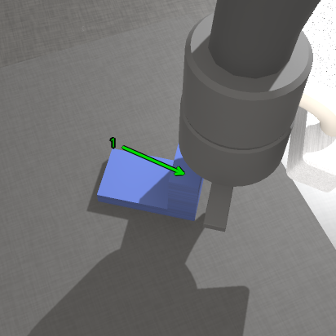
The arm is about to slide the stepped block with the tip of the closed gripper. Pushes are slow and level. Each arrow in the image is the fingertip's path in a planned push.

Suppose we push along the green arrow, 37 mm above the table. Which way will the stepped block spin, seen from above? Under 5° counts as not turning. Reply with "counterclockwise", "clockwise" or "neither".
neither

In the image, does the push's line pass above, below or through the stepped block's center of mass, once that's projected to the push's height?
Through it

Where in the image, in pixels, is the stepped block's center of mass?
[170, 178]

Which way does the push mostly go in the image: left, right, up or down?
right

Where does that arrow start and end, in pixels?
From [123, 147] to [182, 173]
